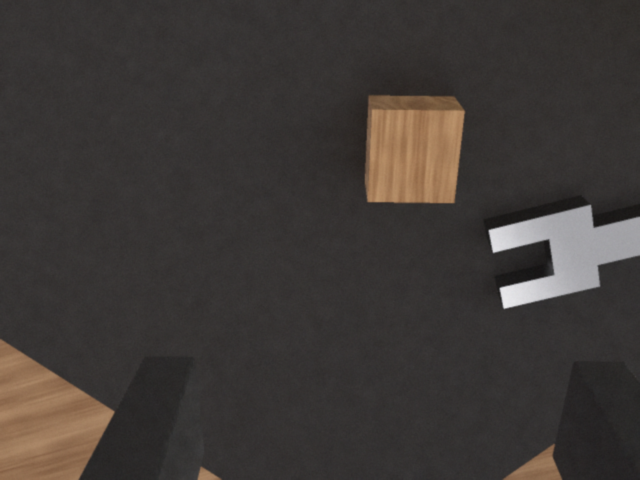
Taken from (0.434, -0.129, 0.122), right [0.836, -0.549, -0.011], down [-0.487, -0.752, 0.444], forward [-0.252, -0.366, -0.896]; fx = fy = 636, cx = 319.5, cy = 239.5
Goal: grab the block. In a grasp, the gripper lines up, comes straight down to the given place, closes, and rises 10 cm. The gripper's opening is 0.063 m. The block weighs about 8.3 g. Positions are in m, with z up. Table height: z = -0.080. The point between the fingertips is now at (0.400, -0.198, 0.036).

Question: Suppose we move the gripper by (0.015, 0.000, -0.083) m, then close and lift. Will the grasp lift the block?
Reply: No.

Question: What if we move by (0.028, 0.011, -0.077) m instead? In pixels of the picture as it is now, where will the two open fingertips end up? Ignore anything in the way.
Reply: (311, 139) and (549, 141)

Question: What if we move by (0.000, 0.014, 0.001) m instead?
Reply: (144, 354) and (528, 358)
